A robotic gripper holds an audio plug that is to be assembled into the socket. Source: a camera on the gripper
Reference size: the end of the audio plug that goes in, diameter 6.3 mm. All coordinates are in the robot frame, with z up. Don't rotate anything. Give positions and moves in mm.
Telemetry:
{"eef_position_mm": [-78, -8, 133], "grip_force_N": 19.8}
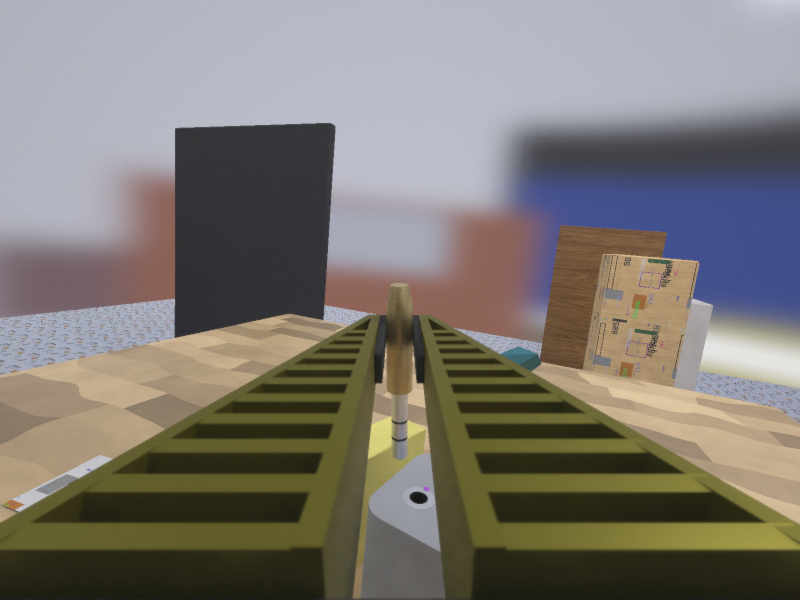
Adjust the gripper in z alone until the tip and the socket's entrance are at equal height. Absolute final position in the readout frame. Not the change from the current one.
[-78, -8, 126]

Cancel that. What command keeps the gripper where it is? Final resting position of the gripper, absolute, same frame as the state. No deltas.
[-78, -8, 133]

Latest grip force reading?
19.8 N
